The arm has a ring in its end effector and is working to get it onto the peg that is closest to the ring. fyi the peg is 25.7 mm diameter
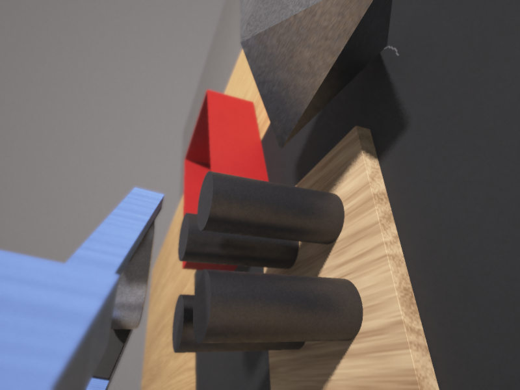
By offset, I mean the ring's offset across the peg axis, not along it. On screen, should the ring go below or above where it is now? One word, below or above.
below
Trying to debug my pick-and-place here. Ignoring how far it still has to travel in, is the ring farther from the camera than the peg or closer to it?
Closer
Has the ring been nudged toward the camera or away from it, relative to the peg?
Toward it
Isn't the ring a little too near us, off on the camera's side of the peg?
Yes
